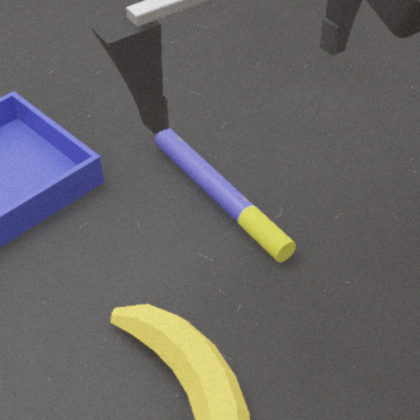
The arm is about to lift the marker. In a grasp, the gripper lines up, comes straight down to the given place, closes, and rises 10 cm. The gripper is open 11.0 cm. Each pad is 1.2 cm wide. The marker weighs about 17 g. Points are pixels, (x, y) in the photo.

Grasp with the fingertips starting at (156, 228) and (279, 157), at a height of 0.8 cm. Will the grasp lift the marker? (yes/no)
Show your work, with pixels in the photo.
Way in: clear.
The fingers overlap it by 0.9 cm from their tips.
Width at the pads: 1.6 cm
Once gripped, the pads press on it head-on.
Weight: about 17 g
Center of mass: (220, 190), 0.0 cm horizontally from the middle of where it's gripped
The pads can hold that.
Answer: yes
